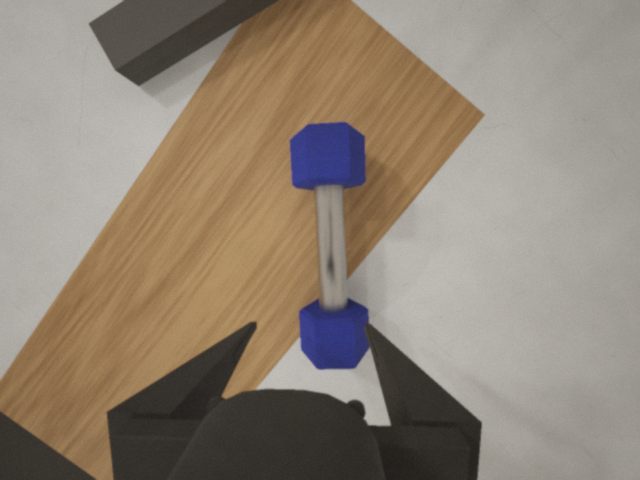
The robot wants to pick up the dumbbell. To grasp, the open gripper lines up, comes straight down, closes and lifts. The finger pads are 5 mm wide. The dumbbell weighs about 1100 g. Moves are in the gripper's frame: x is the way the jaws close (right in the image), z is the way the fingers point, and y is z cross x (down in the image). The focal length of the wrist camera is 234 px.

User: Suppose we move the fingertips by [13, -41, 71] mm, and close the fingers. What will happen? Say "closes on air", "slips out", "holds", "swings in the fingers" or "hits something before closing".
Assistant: holds
